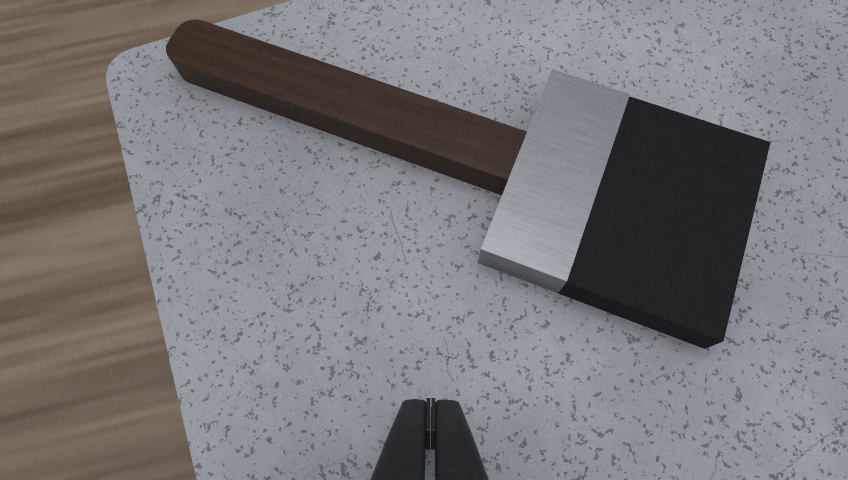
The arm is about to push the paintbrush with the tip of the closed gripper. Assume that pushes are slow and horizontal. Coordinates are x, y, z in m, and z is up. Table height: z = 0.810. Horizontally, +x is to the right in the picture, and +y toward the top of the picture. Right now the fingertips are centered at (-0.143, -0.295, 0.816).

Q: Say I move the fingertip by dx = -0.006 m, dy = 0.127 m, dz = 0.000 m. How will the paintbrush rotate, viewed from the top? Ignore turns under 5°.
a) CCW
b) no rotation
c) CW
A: c

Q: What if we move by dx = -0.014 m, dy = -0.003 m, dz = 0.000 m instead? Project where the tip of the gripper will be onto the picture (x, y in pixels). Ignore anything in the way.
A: (378, 417)

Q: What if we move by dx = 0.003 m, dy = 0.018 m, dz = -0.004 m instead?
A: (439, 342)

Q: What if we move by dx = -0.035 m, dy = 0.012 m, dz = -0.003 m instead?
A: (308, 366)
